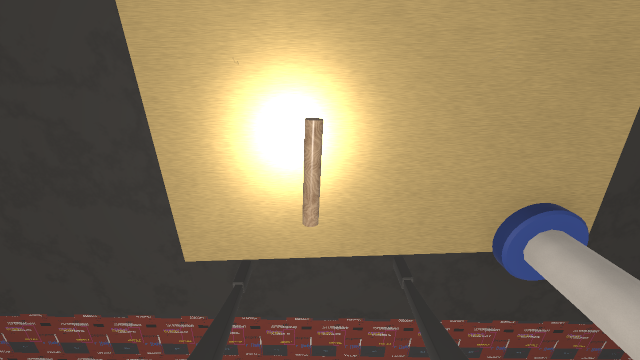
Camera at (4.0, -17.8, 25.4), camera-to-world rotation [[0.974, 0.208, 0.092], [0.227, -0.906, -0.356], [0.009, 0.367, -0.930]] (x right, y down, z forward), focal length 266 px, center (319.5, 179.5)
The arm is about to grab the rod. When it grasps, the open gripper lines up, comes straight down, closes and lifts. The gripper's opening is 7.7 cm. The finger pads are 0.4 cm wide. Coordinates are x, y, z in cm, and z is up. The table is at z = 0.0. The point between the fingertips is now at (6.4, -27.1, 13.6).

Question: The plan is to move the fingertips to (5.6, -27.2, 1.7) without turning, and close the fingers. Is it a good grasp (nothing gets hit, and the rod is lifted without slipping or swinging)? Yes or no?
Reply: No
